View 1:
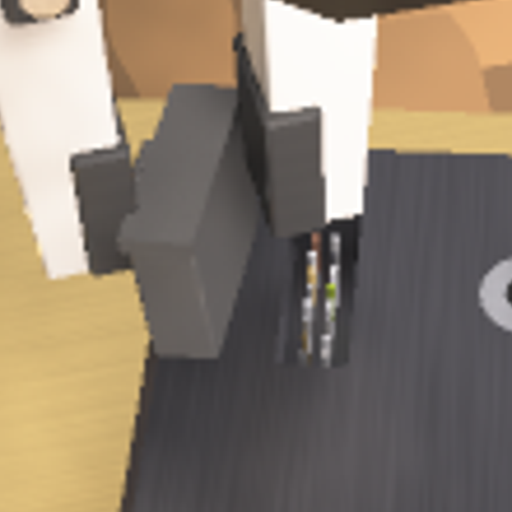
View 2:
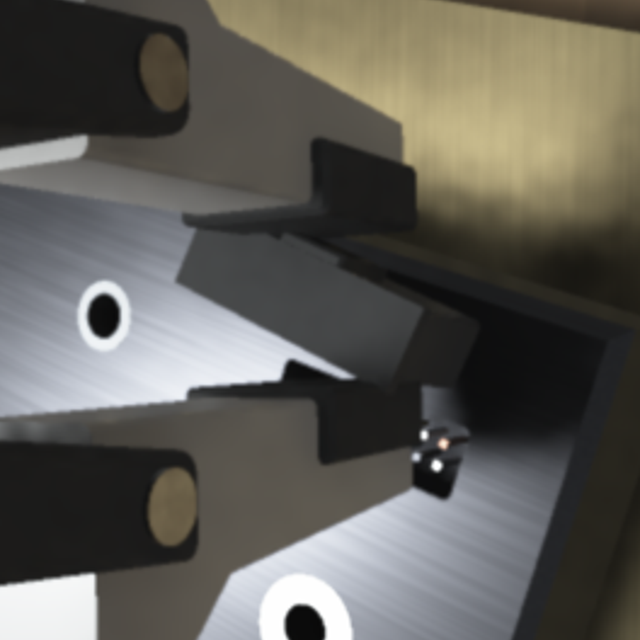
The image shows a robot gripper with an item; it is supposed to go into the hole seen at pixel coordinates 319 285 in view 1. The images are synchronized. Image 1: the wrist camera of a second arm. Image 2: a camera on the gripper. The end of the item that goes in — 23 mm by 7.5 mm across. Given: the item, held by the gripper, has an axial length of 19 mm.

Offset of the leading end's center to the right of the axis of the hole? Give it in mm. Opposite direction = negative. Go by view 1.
-12.6

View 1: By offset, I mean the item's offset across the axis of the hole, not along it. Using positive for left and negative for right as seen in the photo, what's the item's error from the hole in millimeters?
+12.6 mm

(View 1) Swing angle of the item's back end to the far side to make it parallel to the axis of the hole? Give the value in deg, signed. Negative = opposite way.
-3

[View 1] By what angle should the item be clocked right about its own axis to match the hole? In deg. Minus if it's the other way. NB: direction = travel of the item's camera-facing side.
+6

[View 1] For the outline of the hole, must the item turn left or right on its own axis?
Right

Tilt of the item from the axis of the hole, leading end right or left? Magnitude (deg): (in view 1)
Right, 4°

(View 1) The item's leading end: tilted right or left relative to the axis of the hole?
Right

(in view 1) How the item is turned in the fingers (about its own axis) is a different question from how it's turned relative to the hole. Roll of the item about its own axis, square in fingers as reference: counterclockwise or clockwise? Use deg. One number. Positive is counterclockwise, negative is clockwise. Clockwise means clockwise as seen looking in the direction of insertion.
-26
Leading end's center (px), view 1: [208, 283]
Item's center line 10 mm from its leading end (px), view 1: [194, 219]
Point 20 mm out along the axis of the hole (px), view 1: [314, 160]
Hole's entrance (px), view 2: [363, 426]
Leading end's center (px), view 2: [374, 311]
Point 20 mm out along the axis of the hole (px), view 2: [260, 442]
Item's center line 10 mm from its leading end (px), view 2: [332, 303]
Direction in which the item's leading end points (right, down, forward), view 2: [0.47, 0.08, 0.88]
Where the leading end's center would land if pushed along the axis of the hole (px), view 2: [381, 312]
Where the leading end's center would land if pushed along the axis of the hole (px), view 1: [209, 292]
